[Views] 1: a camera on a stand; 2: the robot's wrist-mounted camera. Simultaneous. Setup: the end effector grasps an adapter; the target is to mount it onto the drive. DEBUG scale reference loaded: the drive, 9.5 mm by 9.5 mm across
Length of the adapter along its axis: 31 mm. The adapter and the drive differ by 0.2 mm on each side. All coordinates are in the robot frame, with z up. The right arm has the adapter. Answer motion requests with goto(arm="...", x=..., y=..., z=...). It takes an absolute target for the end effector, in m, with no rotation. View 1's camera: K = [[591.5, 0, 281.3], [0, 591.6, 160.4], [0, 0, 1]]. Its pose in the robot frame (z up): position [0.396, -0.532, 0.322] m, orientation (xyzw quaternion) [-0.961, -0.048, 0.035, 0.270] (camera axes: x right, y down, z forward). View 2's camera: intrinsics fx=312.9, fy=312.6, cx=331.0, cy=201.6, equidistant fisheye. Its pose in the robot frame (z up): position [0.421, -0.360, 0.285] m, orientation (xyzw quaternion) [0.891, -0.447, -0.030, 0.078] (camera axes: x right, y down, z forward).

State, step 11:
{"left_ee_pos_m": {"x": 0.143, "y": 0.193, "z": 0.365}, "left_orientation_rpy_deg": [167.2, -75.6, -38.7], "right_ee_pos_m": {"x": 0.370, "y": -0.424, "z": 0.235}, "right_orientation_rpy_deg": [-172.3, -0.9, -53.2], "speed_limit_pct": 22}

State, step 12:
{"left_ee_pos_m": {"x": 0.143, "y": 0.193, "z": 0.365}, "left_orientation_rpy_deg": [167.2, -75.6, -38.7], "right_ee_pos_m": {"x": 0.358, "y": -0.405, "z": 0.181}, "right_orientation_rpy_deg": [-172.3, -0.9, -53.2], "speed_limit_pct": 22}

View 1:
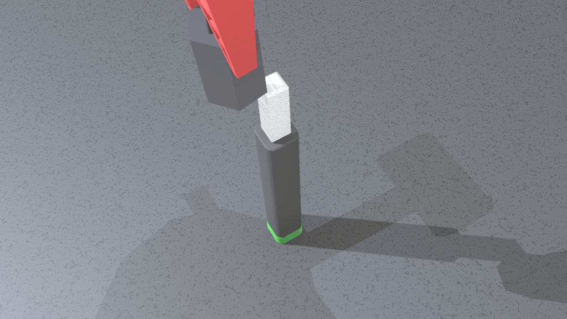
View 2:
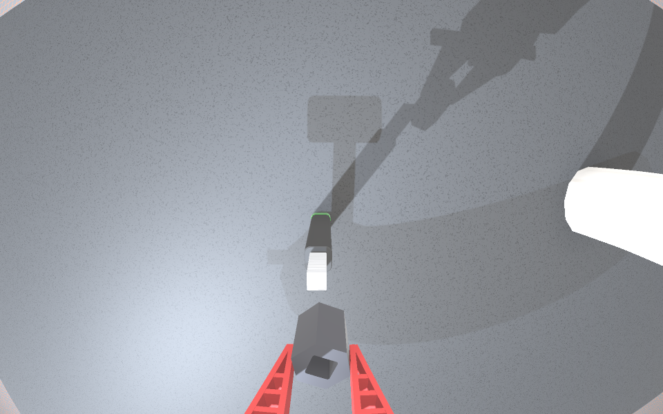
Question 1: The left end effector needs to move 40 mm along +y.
goto(arm="left", x=0.143, y=0.233, z=0.365)
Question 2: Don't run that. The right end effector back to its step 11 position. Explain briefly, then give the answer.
Now at {"x": 0.358, "y": -0.405, "z": 0.181}
Move by {"x": 0.012, "y": -0.019, "z": 0.054}
x: 0.358 + 0.012 = 0.370
y: -0.405 - 0.019 = -0.424
z: 0.181 + 0.054 = 0.235
Answer: goto(arm="right", x=0.370, y=-0.424, z=0.235)
